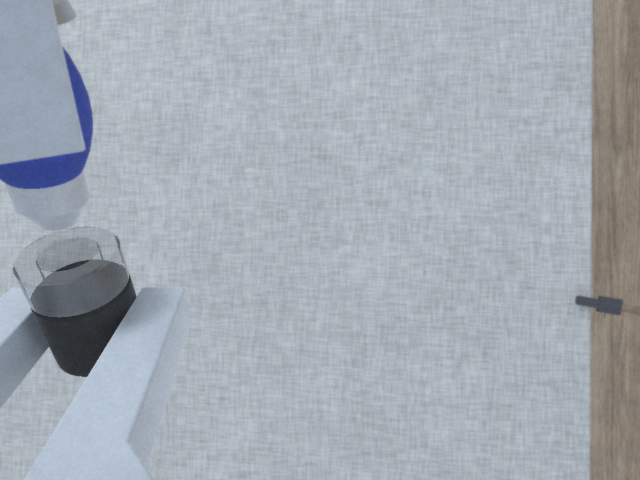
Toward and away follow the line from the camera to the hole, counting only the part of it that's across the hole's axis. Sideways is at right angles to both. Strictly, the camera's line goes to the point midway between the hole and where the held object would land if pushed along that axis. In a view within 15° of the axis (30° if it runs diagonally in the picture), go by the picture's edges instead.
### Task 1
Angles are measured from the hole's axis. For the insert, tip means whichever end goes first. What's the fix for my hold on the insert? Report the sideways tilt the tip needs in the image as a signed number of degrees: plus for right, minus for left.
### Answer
3°
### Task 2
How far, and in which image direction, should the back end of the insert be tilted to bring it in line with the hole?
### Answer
3° to the left
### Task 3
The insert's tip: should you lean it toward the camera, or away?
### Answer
toward
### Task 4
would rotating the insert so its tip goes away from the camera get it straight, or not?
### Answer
no
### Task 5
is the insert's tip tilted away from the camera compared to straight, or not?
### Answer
yes
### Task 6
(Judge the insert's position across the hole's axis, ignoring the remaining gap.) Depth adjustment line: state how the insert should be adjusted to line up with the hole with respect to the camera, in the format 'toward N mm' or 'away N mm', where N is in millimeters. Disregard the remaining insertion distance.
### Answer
away 9.9 mm
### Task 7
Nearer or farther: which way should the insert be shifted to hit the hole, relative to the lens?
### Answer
Farther
